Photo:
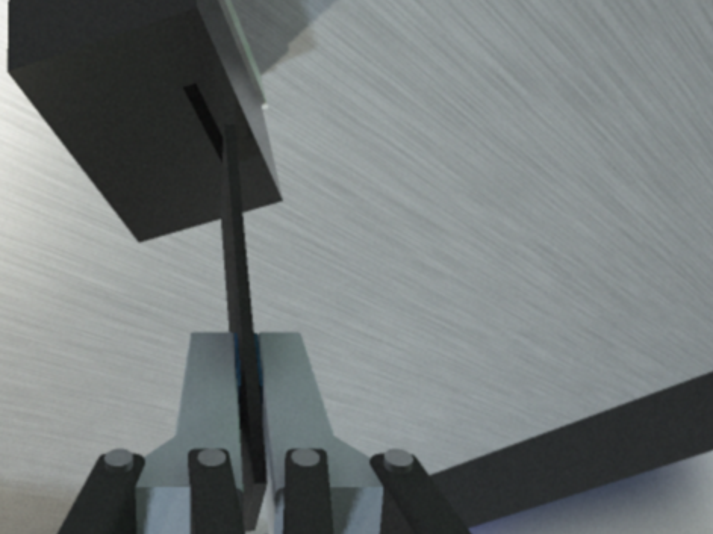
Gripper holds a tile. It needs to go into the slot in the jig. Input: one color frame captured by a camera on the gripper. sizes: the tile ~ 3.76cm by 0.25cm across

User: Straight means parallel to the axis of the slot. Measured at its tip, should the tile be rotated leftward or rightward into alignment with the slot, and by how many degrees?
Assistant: Leftward, 5°
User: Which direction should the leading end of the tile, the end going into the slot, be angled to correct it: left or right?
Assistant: left
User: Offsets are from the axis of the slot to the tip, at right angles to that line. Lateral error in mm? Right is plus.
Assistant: 2 mm
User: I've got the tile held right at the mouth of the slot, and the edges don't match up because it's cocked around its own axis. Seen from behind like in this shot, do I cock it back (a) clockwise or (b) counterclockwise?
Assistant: b
